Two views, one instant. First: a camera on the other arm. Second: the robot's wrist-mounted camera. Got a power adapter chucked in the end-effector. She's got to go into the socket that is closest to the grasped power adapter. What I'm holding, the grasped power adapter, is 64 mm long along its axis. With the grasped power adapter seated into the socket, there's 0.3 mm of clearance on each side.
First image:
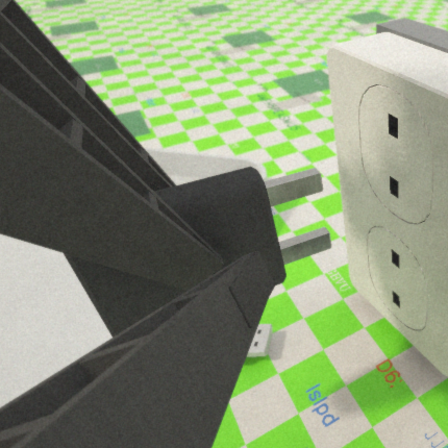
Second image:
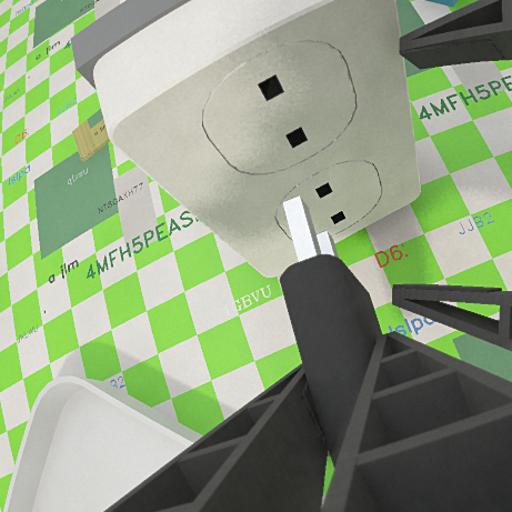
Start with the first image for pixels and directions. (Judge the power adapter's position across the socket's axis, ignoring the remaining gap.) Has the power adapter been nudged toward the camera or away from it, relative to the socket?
Away from it
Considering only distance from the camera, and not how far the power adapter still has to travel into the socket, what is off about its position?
It is too far from the camera
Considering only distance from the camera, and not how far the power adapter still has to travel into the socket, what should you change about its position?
Move it closer to the camera
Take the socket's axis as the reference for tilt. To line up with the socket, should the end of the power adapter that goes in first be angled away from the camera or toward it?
away
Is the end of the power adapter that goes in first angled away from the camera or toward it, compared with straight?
toward
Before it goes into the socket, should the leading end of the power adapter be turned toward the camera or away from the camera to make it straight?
away
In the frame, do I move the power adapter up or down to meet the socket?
up
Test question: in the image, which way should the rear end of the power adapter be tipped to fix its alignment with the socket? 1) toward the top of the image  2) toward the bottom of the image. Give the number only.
2
